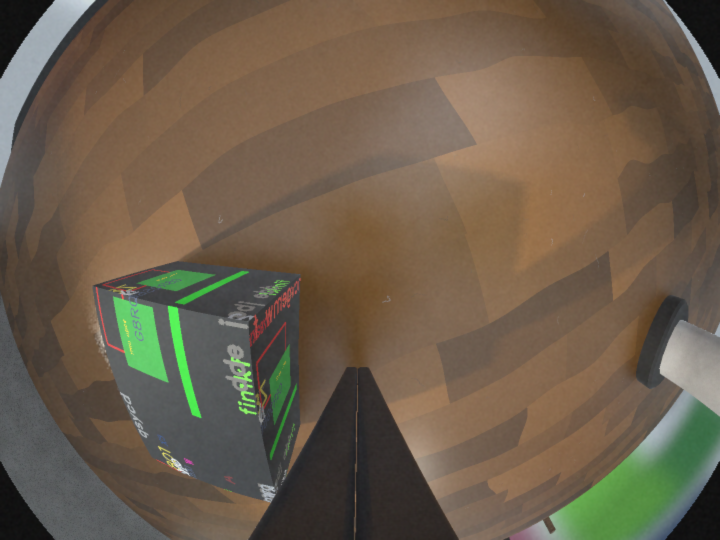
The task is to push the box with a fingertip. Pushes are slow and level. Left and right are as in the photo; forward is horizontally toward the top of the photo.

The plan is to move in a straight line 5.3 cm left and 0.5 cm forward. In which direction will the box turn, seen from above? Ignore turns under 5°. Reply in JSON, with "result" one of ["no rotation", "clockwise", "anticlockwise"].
{"result": "no rotation"}

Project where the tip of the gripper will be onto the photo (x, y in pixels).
[236, 362]

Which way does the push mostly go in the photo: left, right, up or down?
left

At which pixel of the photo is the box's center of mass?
[210, 379]
